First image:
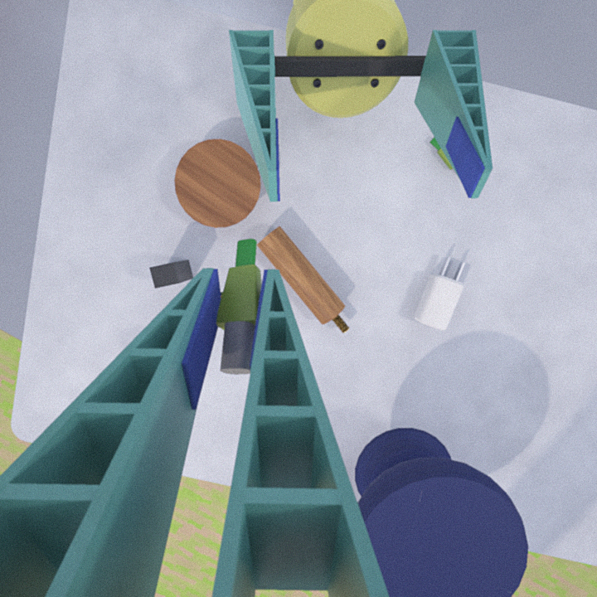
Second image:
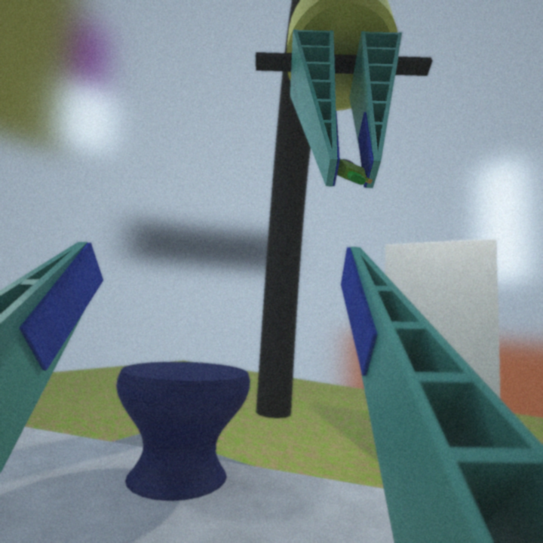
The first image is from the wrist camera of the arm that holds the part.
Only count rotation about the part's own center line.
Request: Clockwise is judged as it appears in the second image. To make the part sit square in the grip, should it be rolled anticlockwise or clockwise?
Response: anticlockwise

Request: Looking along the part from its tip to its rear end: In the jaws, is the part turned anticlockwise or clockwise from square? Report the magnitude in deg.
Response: 17.9° clockwise

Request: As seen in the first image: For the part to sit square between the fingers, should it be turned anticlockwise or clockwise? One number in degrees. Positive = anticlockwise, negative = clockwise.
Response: -17.9
